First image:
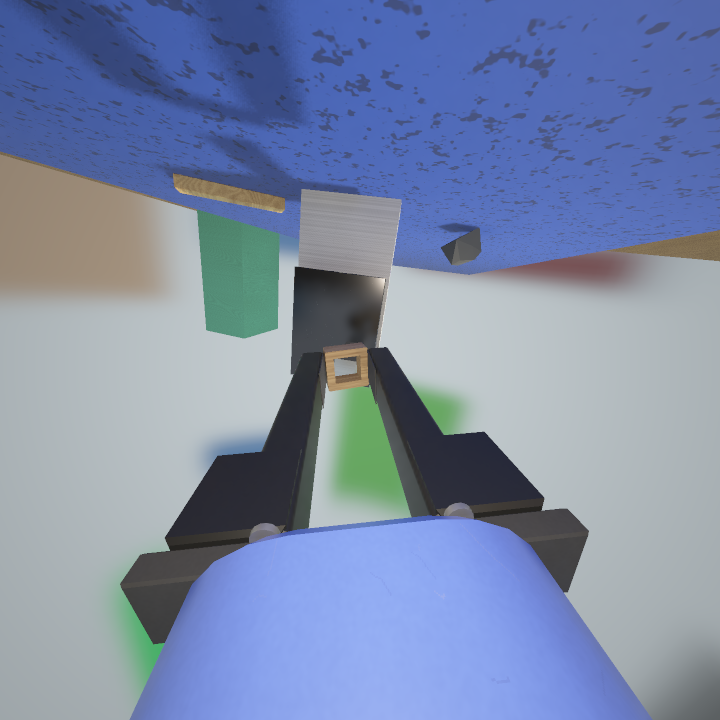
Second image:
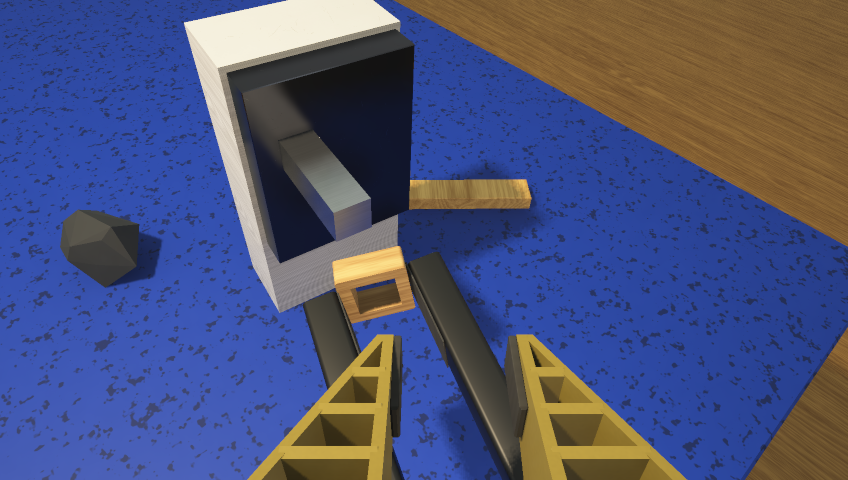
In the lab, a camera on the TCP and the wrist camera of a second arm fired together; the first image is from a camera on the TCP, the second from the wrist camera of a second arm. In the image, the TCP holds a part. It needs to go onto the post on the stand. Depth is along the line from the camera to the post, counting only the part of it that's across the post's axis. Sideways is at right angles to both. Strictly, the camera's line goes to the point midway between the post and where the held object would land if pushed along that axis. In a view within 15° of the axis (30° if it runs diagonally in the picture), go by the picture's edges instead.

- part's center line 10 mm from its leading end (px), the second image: (376, 293)
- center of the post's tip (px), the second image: (353, 220)
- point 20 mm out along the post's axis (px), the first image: (339, 379)
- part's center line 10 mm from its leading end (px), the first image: (347, 368)
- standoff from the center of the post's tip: 19.6 mm
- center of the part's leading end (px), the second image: (372, 274)
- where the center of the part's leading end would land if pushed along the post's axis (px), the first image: (349, 355)
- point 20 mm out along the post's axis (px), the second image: (378, 251)
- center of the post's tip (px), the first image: (344, 370)
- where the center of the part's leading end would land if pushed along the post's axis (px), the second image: (349, 243)

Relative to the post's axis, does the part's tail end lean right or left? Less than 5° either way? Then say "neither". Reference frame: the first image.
right

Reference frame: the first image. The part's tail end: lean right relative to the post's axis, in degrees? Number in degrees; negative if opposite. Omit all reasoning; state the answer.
20.5

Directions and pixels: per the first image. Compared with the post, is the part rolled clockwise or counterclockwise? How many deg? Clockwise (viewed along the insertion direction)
counterclockwise, 10.0°

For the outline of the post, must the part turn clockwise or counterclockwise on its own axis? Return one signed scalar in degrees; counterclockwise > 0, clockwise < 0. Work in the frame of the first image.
-10.0
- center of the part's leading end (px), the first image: (344, 363)
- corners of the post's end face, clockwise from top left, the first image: (334, 358), (356, 361), (353, 381), (332, 378)

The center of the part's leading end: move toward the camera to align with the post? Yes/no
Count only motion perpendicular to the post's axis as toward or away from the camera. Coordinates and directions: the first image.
no

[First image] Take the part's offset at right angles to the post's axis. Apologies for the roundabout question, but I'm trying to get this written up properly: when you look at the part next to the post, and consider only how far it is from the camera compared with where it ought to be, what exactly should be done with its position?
Move it farther from the camera
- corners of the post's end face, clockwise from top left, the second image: (333, 213), (370, 198), (371, 227), (336, 242)

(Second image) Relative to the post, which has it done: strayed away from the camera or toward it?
away
